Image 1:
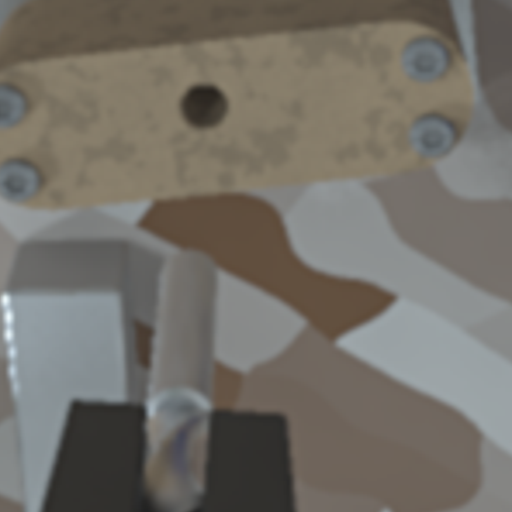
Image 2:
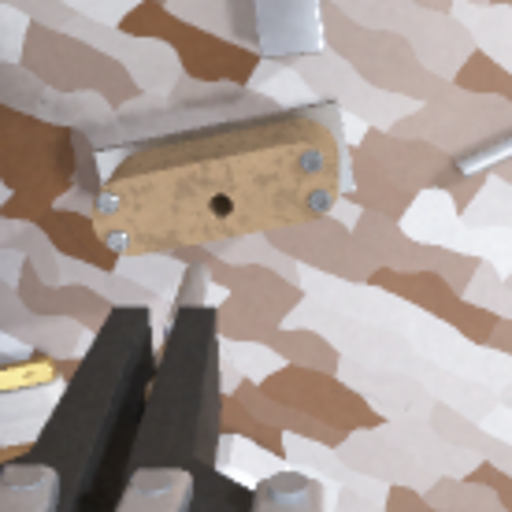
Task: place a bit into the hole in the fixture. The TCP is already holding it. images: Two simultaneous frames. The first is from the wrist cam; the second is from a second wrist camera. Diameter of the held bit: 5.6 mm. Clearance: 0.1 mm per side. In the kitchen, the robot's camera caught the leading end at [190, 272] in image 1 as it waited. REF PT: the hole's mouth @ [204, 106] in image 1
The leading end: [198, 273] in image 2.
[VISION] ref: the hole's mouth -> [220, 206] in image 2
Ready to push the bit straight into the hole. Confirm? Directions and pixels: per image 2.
Yes. It's lined up and straight, so guide it straight in.

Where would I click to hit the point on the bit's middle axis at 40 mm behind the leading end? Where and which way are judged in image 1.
[172, 495]

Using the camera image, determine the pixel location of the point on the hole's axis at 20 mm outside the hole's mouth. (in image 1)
[198, 174]

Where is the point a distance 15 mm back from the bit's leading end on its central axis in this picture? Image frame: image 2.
[188, 304]

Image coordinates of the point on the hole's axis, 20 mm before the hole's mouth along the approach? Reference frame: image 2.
[211, 234]

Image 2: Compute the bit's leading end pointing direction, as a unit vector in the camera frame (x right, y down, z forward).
[0.00, -0.35, 0.94]

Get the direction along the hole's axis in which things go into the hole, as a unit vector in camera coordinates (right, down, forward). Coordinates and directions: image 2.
[-0.01, -0.33, 0.94]

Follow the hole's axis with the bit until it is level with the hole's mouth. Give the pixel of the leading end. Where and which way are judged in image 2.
[220, 206]

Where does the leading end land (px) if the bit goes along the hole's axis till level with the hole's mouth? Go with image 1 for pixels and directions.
[204, 106]
